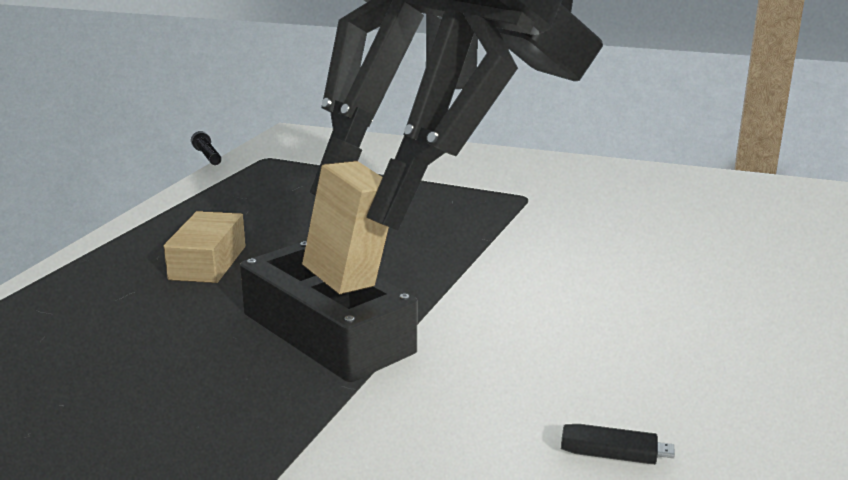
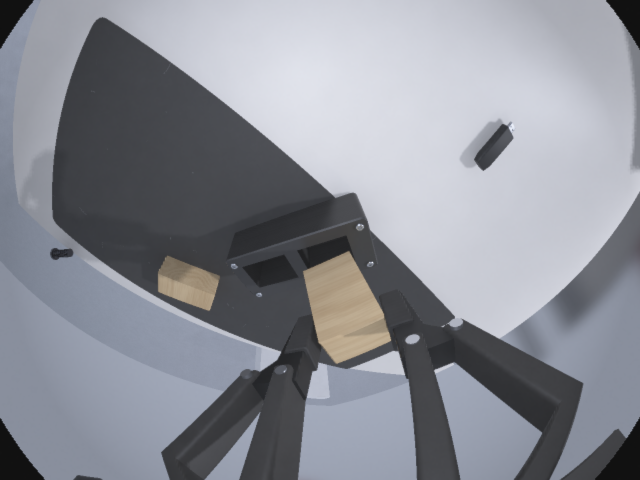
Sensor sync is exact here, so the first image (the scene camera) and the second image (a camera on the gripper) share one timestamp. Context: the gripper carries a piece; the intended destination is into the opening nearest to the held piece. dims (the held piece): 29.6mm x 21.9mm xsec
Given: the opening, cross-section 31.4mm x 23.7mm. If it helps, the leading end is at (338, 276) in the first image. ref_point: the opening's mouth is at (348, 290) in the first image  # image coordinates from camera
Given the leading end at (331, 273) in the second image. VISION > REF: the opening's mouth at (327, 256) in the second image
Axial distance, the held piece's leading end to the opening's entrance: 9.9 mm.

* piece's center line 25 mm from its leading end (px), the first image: (348, 230)
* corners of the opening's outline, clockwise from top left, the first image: (310, 286), (348, 273), (387, 293), (348, 309)
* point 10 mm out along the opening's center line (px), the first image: (347, 272)
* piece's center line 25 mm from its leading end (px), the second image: (342, 301)
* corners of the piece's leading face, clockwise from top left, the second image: (304, 271), (347, 252), (357, 275), (317, 293)
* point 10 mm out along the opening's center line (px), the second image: (328, 267)
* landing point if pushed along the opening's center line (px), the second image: (330, 262)
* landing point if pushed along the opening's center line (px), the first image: (338, 294)
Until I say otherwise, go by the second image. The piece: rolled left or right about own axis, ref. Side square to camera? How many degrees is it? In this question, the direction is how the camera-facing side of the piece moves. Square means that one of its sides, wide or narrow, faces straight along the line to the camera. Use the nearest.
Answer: 4 degrees left
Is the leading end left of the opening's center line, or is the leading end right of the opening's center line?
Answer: right
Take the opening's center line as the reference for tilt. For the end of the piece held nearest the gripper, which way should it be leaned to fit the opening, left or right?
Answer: left
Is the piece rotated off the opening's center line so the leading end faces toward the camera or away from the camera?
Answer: away
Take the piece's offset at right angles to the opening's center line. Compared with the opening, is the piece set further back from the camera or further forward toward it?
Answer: Further back
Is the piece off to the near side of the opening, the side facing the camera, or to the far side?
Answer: far
